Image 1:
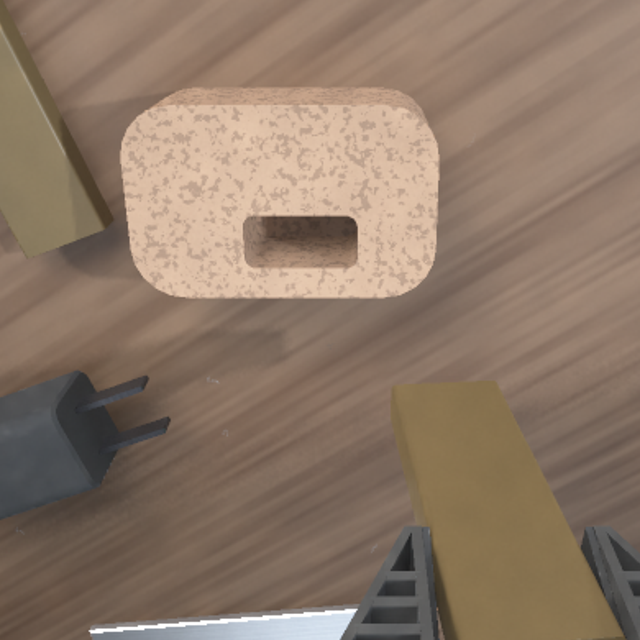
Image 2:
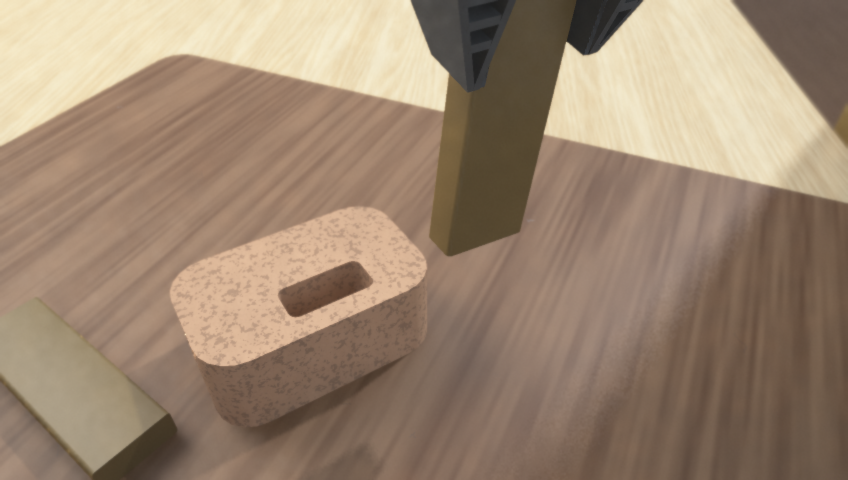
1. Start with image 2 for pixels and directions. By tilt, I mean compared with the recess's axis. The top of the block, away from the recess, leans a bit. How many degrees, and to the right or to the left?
5.6° to the right
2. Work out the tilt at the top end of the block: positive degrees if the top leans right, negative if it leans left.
+5.6°
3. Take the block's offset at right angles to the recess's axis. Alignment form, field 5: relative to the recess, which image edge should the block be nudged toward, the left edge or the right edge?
Left edge
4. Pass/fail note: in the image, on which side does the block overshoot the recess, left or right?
Right
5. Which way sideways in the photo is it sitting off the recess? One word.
right
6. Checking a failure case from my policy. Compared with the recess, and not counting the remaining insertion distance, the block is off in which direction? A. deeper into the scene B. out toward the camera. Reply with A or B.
B
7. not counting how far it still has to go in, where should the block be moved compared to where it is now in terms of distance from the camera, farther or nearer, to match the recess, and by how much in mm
farther, 8.9 mm
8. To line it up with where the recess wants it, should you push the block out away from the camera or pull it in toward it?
Push out
